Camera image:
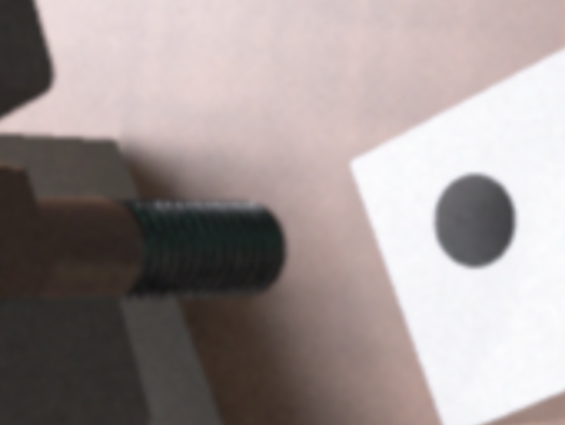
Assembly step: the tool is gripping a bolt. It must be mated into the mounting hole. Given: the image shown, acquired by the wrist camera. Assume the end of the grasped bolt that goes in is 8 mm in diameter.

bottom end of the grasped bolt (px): (251, 248)
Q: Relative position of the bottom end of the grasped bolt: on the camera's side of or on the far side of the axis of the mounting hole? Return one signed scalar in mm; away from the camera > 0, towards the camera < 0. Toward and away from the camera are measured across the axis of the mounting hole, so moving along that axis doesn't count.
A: 1
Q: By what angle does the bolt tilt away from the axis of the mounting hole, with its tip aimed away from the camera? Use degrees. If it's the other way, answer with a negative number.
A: 0
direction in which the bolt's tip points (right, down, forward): [0.62, -0.01, 0.78]
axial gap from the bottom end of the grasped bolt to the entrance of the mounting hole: 35 mm
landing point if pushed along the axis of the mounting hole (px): (469, 245)
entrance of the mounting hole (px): (474, 220)
